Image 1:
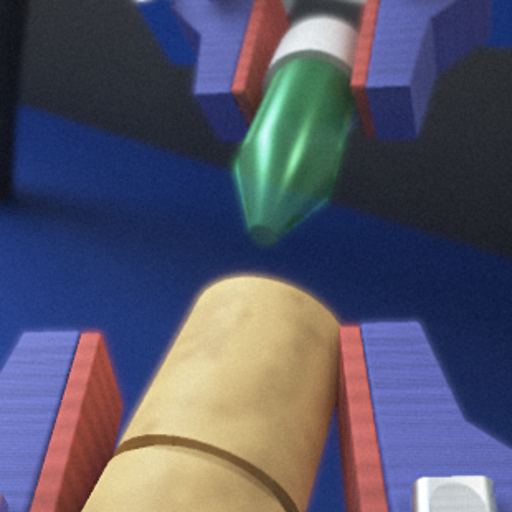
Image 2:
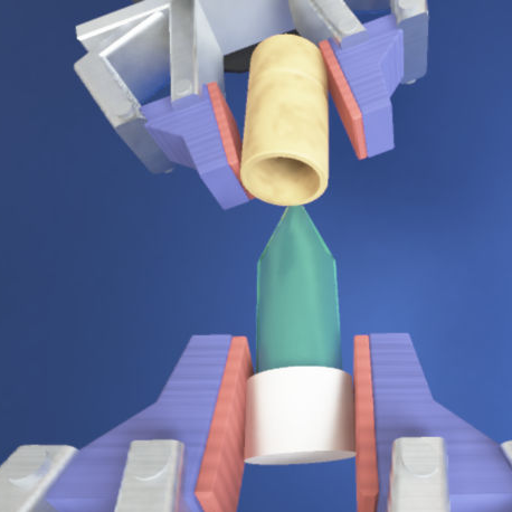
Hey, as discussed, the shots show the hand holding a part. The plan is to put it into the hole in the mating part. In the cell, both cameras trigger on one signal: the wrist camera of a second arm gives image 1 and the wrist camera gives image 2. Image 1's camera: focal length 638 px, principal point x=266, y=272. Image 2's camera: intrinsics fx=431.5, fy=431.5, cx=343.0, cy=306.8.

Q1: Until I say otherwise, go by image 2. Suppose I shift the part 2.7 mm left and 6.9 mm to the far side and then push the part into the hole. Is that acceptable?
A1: Not yet. Swing the part's tail end 3 degrees left and 4 degrees to the far side, pivoting on its tip. Then make that move, and push it straight in.
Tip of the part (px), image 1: x=262, y=235
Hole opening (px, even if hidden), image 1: x=270, y=335
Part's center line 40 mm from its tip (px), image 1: x=315, y=89
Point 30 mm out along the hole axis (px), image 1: x=325, y=200
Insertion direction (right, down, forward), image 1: [-0.29, 0.64, -0.71]
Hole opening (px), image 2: x=284, y=181
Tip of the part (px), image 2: x=295, y=209
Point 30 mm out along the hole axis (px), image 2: x=278, y=301
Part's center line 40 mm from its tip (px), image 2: x=300, y=402
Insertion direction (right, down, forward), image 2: [-0.01, -0.93, 0.36]
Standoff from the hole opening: 12.1 mm
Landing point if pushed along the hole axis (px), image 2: x=297, y=162
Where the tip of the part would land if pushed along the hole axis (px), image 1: x=232, y=295
